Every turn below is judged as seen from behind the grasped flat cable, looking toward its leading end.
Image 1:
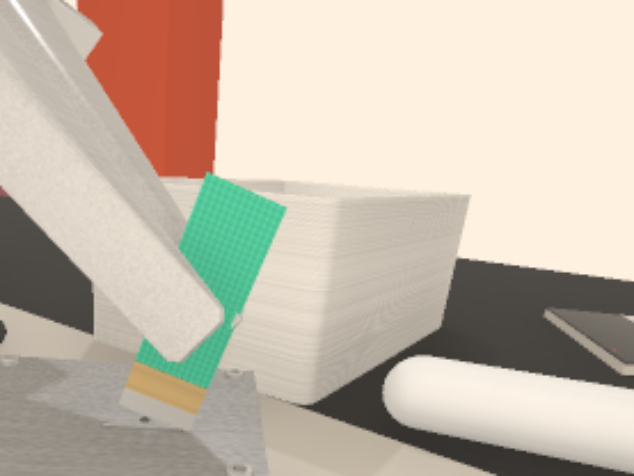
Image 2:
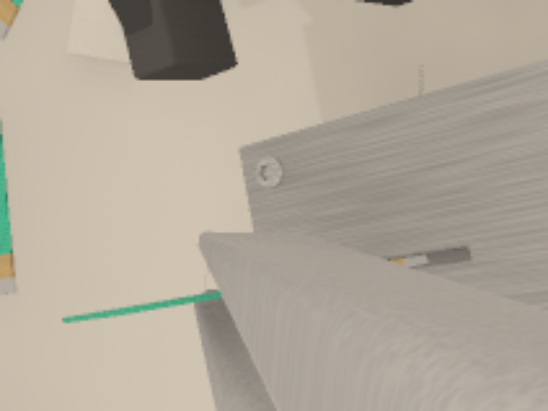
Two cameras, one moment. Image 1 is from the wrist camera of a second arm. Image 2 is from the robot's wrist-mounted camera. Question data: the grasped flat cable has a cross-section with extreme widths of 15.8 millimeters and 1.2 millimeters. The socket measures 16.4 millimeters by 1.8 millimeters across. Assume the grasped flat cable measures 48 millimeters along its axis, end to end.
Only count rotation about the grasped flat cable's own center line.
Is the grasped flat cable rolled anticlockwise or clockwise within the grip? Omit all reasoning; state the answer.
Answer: Anticlockwise
